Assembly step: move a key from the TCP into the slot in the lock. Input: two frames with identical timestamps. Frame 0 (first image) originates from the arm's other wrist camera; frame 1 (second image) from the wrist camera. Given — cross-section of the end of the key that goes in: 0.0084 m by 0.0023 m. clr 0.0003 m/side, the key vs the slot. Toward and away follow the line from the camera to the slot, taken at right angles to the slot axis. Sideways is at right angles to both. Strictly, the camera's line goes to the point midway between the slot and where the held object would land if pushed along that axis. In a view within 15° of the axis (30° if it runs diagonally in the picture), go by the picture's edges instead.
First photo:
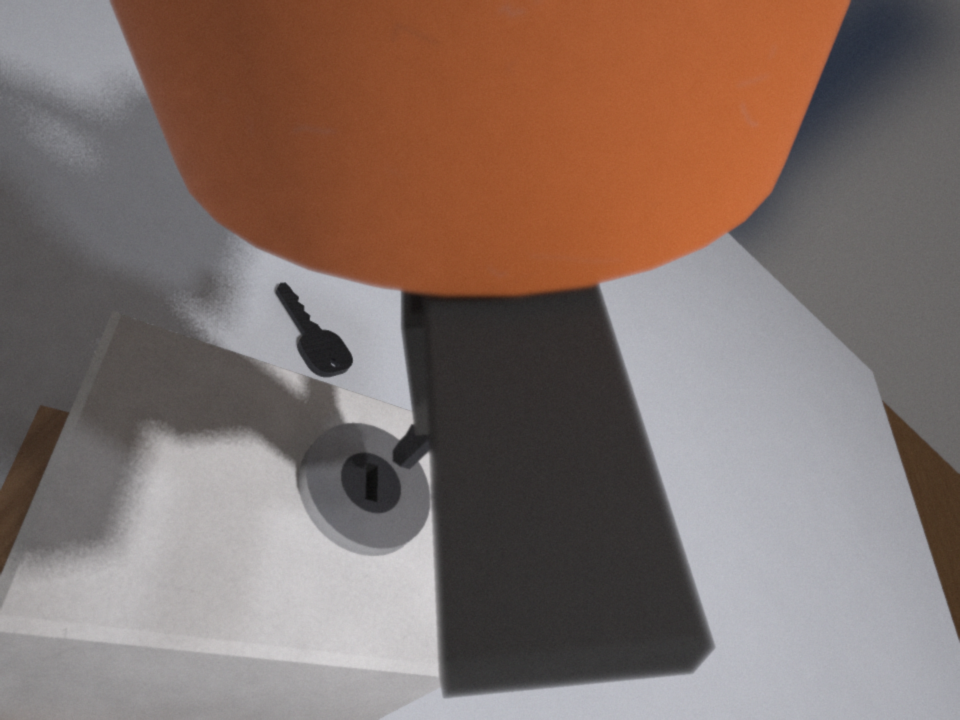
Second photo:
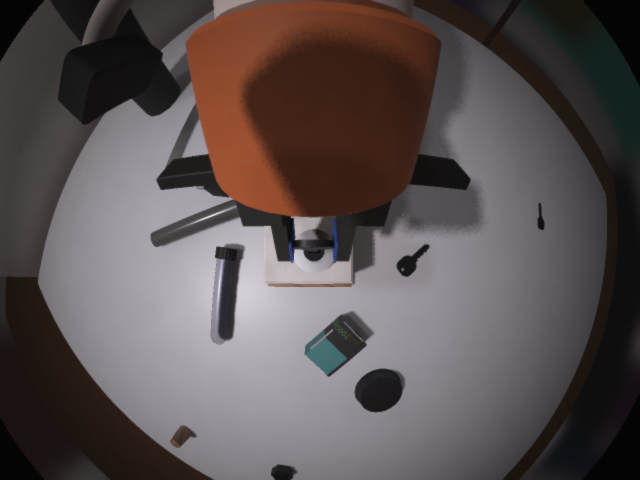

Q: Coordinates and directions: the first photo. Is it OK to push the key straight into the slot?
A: Yes. It's lined up and straight, so guide it straight in.
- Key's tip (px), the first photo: [397, 457]
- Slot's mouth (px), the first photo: [371, 482]
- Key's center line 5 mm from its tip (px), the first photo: [409, 445]
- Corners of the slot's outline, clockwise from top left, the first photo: [366, 462], [378, 465], [377, 502], [365, 499]
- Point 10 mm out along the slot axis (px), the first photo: [395, 459]
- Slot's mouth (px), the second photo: [314, 250]
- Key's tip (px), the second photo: [314, 249]
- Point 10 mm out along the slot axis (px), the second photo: [314, 249]
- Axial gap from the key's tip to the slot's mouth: 11 mm
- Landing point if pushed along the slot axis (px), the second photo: [314, 250]
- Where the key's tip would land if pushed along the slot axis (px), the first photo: [371, 482]
